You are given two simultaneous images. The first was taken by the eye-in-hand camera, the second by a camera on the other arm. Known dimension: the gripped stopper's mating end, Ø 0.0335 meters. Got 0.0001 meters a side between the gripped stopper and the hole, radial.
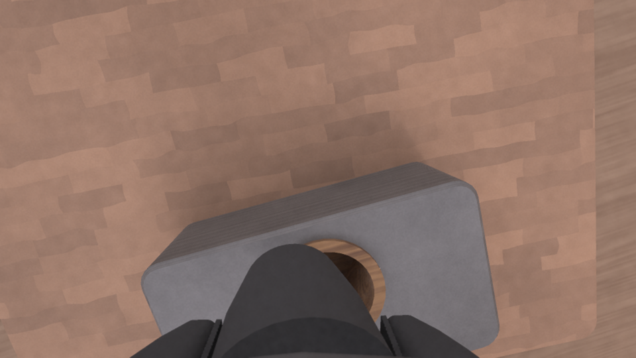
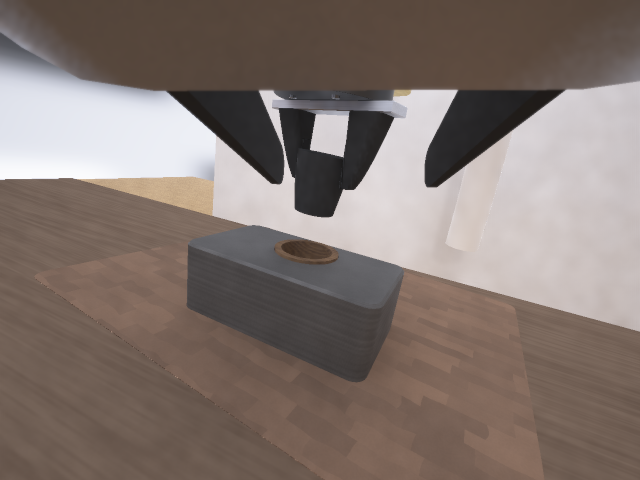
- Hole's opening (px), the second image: (306, 249)
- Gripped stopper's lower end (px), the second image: (313, 211)
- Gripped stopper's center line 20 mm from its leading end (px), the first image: (297, 336)
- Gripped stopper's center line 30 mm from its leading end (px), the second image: (322, 168)
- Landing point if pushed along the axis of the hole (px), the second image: (309, 240)
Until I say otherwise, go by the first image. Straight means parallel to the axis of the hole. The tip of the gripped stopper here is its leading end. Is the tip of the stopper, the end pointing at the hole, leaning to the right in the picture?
No
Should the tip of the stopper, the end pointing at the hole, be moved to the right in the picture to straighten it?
Yes
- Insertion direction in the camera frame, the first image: [-0.07, -0.21, 0.98]
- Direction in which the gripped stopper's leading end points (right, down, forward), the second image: [-0.20, 0.92, 0.33]
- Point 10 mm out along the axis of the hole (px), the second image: (309, 234)
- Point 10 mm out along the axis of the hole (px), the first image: (331, 312)
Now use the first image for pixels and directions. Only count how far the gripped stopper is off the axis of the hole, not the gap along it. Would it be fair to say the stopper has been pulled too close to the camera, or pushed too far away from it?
pulled
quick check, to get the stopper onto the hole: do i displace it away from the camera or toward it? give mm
away from the camera, 16.8 mm
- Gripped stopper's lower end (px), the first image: (292, 289)
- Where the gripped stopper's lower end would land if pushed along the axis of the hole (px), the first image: (293, 255)
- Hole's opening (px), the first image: (328, 295)
